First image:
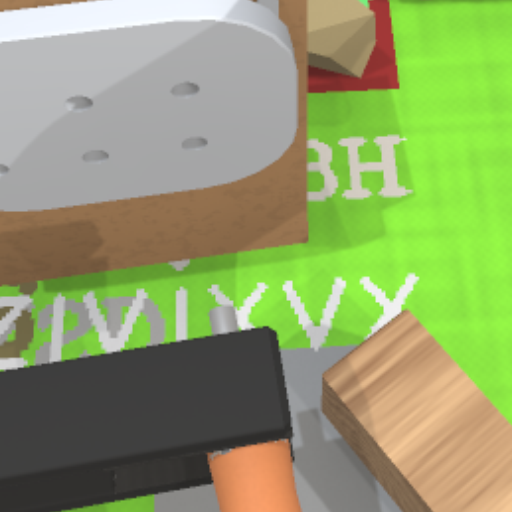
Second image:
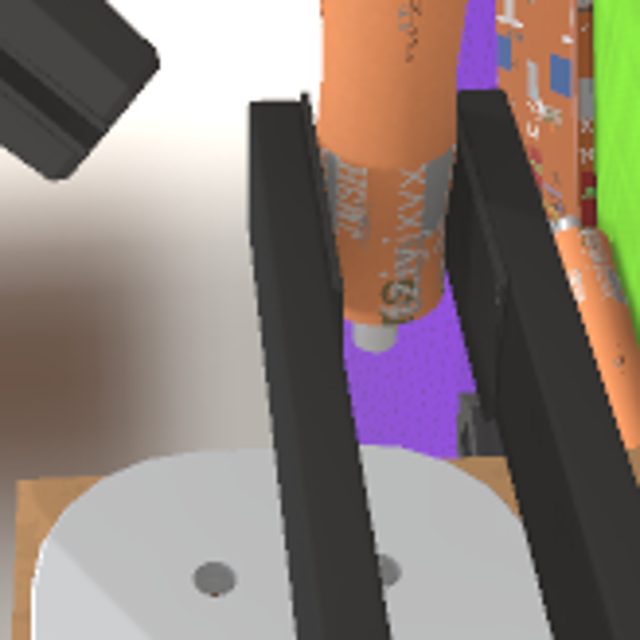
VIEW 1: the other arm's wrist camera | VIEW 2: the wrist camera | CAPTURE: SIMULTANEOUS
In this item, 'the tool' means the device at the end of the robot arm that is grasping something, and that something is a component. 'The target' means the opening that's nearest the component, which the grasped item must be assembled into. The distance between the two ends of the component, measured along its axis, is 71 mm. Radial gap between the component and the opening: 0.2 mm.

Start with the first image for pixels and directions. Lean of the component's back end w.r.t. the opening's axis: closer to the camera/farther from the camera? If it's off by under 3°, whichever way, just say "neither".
neither
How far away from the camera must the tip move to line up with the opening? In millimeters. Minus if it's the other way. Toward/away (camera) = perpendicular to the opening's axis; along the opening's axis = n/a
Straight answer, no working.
+1.4
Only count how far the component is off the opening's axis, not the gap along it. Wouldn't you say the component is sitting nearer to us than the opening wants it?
Yes
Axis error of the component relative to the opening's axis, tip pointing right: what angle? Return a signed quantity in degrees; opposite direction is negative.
-4.0
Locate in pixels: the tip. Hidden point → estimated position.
x=221, y=310
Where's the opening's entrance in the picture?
x=194, y=143
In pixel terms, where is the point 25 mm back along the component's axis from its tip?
x=254, y=479
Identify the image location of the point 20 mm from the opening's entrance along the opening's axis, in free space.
x=206, y=254
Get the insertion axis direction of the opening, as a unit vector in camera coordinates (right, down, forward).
[-0.16, -0.83, 0.54]
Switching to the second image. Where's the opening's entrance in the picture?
x=379, y=570
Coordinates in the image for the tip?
x=374, y=338
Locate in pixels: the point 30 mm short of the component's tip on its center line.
x=390, y=44
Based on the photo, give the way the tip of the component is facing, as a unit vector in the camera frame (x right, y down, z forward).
[0.03, 0.84, 0.55]
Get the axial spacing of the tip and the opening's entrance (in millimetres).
30.1 mm
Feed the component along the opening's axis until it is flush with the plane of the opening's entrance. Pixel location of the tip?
x=363, y=561
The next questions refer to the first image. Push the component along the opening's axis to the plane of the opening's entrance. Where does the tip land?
x=201, y=138
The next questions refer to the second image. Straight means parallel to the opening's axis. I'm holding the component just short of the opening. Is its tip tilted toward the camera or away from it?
Toward the camera.
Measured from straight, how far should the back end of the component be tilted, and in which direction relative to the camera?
4.1°, toward the camera
